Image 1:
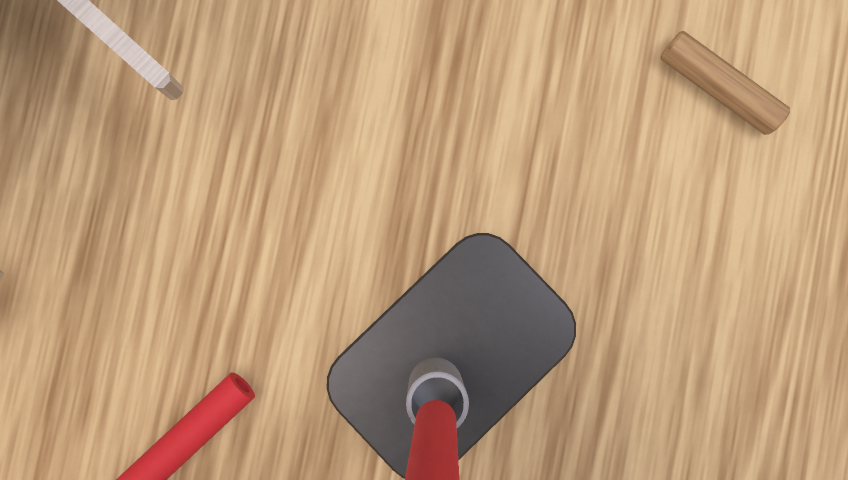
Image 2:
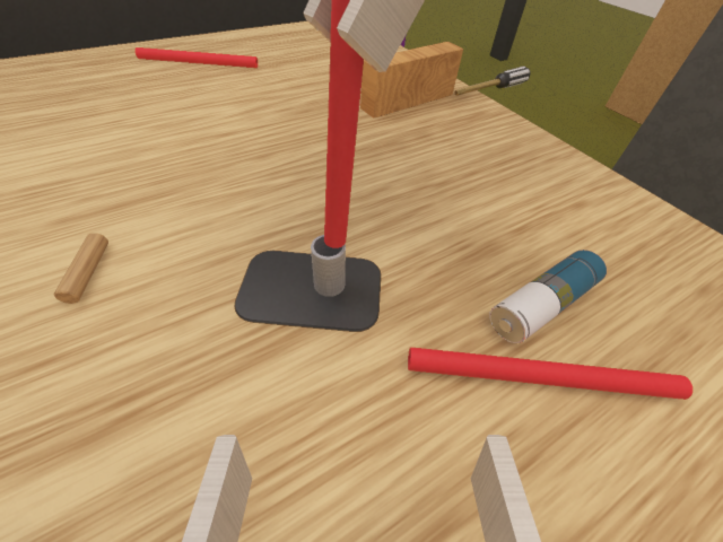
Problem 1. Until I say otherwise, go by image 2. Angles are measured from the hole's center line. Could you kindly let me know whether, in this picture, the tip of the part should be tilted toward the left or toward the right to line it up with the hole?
The tip should be tilted toward the right.

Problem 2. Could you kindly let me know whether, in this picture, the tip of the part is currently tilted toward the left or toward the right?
The tip is tilted toward the left.

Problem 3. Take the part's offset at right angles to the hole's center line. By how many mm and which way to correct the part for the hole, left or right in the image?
3.4 mm left

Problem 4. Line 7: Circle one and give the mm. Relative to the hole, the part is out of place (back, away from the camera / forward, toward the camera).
Back, away from the camera, 2.1 mm

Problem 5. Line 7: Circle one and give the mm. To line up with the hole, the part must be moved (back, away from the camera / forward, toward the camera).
Forward, toward the camera, 2.1 mm

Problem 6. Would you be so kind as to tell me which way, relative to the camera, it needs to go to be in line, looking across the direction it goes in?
Toward the camera
